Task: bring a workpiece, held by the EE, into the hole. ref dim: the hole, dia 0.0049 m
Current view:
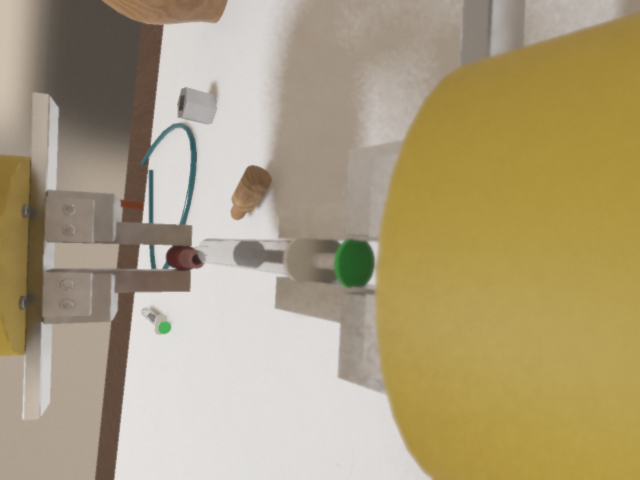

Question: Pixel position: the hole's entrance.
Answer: (197, 259)
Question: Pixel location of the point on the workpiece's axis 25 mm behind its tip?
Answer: (223, 252)
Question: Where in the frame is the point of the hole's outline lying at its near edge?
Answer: (191, 258)
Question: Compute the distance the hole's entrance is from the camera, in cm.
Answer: 18.3 cm
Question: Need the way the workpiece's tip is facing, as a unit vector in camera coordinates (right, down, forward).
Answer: [-0.63, -0.02, 0.78]
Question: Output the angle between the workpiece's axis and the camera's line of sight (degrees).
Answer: 23
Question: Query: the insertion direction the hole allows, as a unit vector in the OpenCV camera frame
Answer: [-0.62, -0.02, 0.79]
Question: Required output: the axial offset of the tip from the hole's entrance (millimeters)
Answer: 0.2
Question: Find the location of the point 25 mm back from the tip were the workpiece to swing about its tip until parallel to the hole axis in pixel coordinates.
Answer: (223, 252)
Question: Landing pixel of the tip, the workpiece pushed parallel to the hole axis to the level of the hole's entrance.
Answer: (196, 250)
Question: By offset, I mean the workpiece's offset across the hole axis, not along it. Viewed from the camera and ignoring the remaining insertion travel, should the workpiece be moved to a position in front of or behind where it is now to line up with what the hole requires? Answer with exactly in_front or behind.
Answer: behind
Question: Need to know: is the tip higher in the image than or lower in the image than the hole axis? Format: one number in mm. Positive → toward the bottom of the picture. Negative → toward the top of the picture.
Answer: -4.0
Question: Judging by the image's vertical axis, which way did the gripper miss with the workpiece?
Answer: Up
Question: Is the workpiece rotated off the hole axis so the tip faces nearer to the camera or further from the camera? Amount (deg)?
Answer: 1° nearer
